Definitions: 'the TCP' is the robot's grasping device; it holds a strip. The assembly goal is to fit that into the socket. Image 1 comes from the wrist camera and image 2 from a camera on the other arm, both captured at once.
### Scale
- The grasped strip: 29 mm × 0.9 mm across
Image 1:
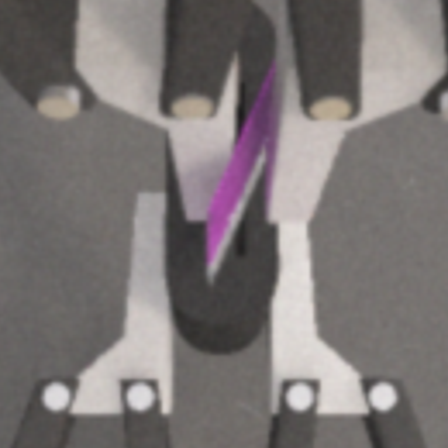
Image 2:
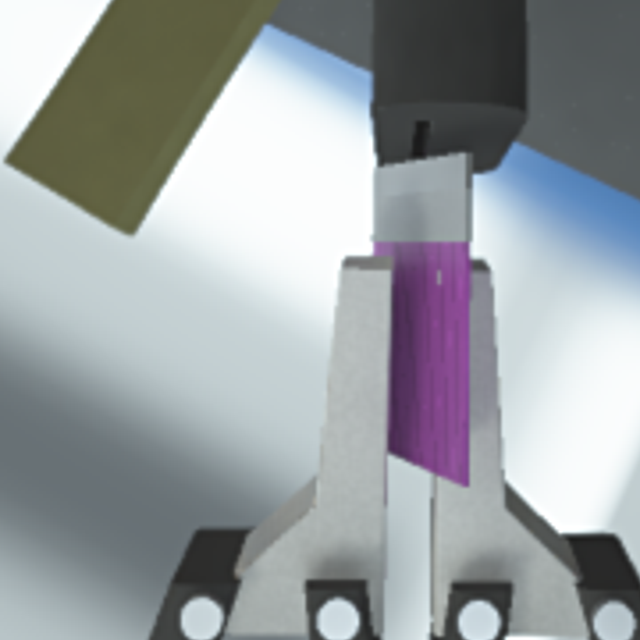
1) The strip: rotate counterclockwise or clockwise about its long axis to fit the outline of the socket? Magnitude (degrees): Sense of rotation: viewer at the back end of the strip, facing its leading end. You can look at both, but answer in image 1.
counterclockwise, 23°
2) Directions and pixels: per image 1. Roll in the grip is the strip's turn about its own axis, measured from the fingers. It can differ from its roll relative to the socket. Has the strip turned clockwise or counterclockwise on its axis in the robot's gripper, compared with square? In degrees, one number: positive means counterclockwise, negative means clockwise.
-23
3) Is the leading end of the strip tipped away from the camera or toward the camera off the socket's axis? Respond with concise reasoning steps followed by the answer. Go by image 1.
Leading end at [243, 202]
30 mm back along its center line: [251, 129]
If it were straight, that would be at [250, 145]
The difference has a component of 16.2 px away from the camera
At about 7.19 px/mm, that's 16.2 / 7.19 = 2.3 mm
Its back end leans asin(2.3 / 30) = 4° that way, so its leading end points toward the camera
Answer: toward
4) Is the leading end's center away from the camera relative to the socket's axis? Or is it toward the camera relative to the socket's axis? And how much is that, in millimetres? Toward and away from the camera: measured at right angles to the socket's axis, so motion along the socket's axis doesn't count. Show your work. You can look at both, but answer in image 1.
Image 1: leading end at [243, 202], socket at [240, 166]
Image 2: leading end at [418, 161], socket at [420, 142]
Let g be the gap along the axis, d the offset away from image 1's camera, and s the offset to the right in image 1
s ≈ 1.2 mm
In image 1 it looks -5.6 mm out along the axis: 0.28 g + 0.96 d - 0.01 s = -5.6
In image 2 it looks 2.3 mm out along the axis: 0.99 g + 0.17 d - 0.02 s = 2.3
Solving: g = 3.5 mm, d = -6.8 mm
Answer: toward, 6.8 mm
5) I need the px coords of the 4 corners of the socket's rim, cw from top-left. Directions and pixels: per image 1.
[235, 81], [245, 81], [245, 255], [235, 255]
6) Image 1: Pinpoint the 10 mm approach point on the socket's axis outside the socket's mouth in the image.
[242, 148]
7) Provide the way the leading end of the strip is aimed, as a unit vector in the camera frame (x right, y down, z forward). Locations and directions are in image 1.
[-0.03, 0.29, 0.96]
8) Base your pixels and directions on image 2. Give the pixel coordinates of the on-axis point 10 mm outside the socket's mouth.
[419, 219]
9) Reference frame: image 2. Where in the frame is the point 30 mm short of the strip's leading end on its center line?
[413, 412]
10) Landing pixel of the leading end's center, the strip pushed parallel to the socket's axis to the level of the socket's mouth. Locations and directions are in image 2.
[418, 133]
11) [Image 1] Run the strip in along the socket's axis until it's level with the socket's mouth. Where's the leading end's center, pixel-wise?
[243, 207]
